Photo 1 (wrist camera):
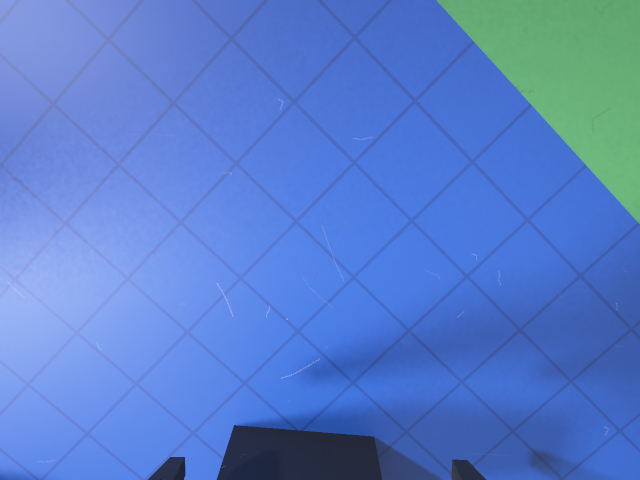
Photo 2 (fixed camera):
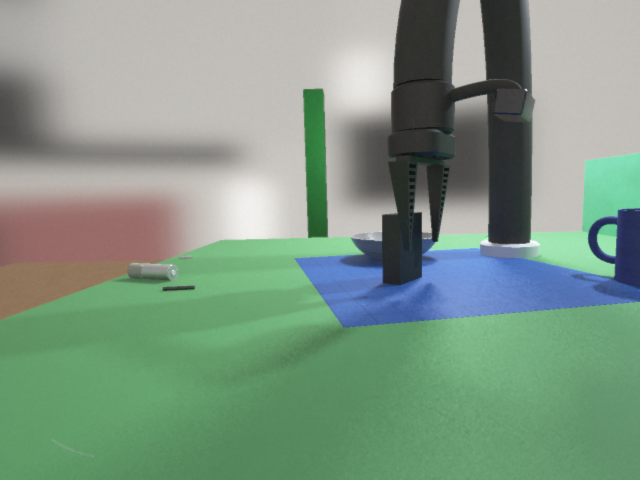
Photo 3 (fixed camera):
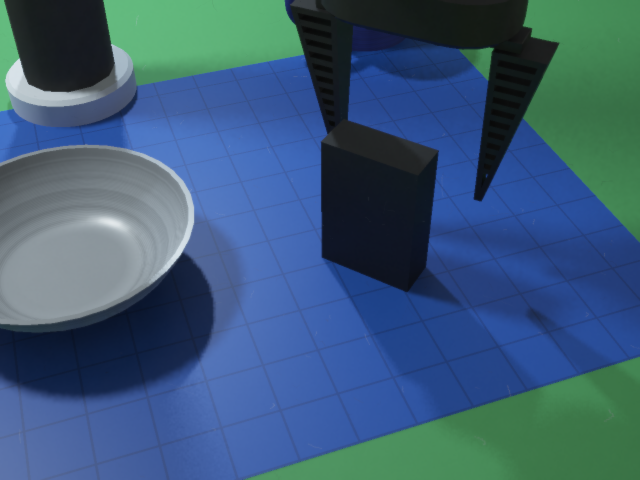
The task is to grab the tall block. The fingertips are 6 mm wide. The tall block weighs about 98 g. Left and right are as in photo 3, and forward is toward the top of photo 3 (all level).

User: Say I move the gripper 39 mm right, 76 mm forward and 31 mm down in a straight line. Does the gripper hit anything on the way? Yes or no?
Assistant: No
